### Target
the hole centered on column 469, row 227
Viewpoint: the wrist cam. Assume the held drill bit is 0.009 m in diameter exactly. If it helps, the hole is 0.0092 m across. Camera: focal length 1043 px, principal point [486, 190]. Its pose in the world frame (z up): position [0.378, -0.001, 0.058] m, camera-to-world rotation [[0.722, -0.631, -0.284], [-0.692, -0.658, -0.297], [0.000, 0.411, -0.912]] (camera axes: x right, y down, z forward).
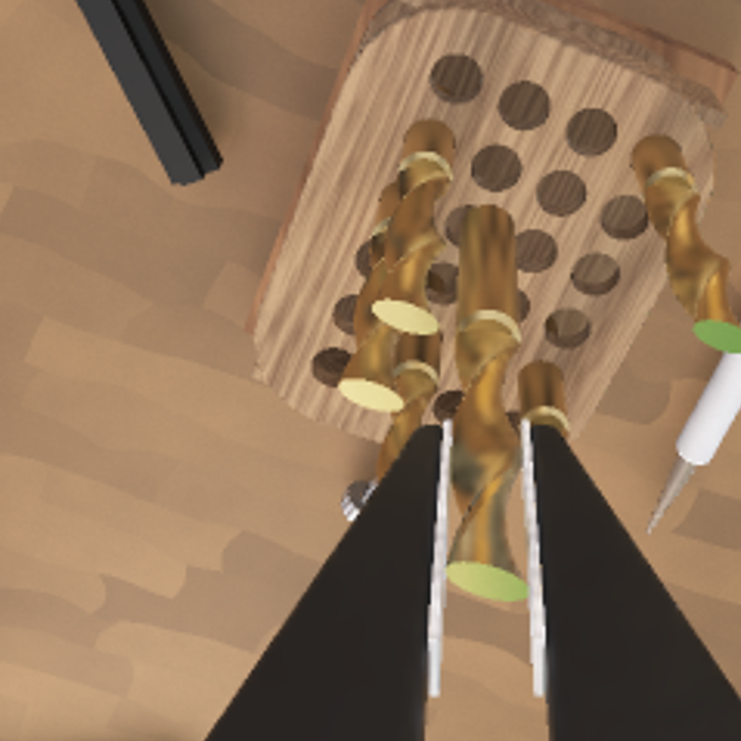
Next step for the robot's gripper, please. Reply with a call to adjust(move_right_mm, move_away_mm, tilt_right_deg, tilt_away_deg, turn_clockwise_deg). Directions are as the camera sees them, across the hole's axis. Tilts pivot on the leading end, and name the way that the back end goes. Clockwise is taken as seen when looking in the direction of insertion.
adjust(-3.2, 8.0, 0, 0, 0)
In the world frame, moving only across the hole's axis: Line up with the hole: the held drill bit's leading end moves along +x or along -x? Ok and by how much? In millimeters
-x, 8.0 mm
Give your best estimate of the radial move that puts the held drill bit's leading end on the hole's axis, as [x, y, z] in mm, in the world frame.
[-8.0, -3.4, 0.0]
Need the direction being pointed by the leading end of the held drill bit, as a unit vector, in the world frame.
[0.00, 0.00, -1.00]
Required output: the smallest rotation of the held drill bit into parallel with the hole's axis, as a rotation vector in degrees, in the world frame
[0, 0, 0]
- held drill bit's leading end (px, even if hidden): [487, 226]
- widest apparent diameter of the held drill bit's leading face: 43 px
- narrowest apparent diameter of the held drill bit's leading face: 38 px
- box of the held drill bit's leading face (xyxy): [466, 207, 509, 245]
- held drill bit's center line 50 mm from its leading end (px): [487, 407]
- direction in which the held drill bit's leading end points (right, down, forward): [0.00, -0.41, 0.91]
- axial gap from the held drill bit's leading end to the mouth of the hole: 15.7 mm
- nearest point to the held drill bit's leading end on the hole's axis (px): [467, 268]
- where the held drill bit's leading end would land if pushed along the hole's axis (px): [487, 187]
